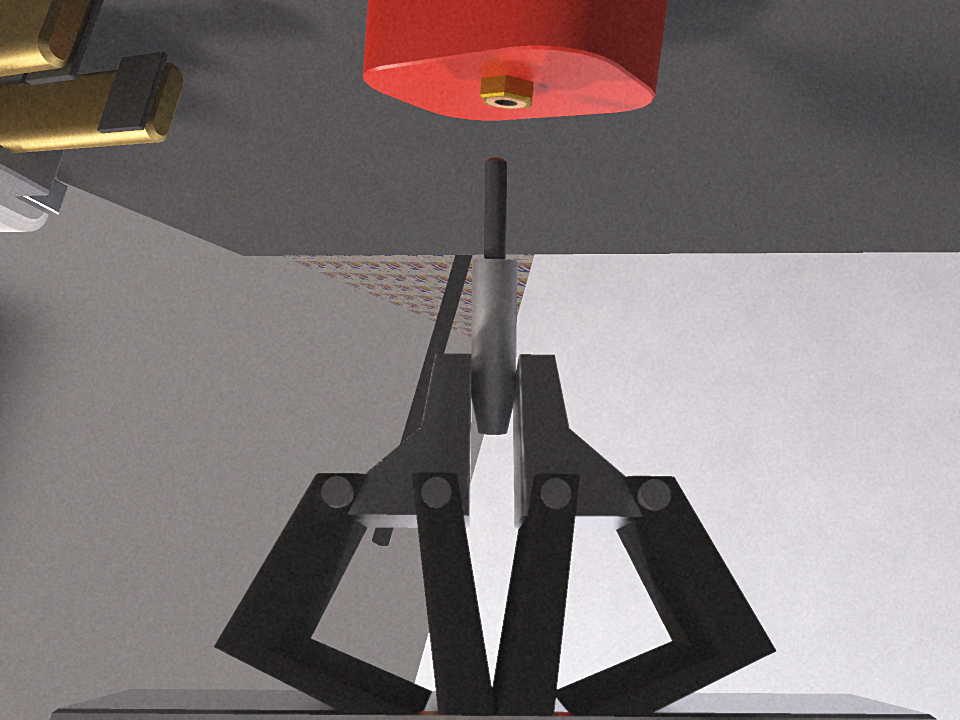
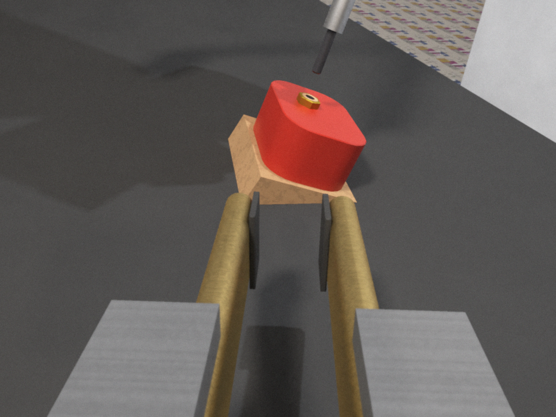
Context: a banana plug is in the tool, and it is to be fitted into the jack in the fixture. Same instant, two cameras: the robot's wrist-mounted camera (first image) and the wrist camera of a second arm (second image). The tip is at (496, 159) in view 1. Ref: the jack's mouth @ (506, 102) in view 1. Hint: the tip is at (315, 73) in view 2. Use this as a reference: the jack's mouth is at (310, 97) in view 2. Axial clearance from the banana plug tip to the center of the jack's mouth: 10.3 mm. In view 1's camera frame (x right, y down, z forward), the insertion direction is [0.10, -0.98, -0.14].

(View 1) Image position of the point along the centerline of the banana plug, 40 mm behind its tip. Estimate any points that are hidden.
(493, 382)
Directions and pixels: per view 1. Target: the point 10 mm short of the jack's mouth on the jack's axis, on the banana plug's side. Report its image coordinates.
(500, 160)
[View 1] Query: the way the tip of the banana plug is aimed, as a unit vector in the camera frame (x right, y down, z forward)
[0.01, -1.00, -0.07]
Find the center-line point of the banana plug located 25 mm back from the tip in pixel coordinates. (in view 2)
(339, 12)
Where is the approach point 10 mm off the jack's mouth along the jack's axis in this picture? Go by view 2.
(320, 75)
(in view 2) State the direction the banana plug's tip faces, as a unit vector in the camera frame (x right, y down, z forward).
[-0.35, 0.86, 0.37]
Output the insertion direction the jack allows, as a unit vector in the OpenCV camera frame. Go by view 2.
[-0.38, 0.80, 0.47]
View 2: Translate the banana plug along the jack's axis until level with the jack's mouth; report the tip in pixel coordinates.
(305, 95)
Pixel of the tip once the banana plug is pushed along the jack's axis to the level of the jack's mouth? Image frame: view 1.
(502, 99)
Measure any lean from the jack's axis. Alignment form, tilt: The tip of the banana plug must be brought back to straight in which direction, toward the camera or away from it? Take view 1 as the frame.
The tip must be brought back 4° toward the camera.
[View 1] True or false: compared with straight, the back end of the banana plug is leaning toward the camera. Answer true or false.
true
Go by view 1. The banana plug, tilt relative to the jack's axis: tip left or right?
left
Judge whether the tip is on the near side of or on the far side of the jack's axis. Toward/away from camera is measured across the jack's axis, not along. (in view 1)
near side
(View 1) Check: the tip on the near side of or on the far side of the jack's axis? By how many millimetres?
near side, 1.9 mm
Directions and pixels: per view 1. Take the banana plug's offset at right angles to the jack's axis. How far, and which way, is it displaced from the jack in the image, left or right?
0.8 mm left
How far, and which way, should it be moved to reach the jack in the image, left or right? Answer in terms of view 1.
0.8 mm right
